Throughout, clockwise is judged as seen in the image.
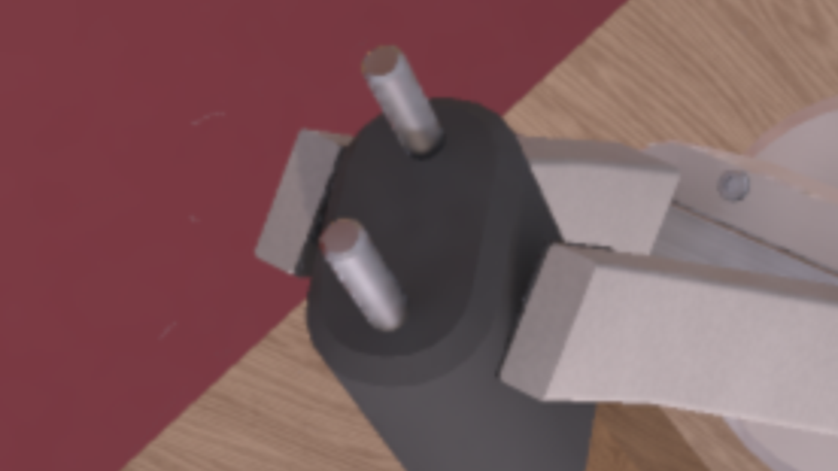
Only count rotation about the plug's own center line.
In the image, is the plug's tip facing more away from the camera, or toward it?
Toward

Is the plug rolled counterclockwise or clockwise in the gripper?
Counterclockwise

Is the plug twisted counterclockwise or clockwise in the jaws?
Counterclockwise
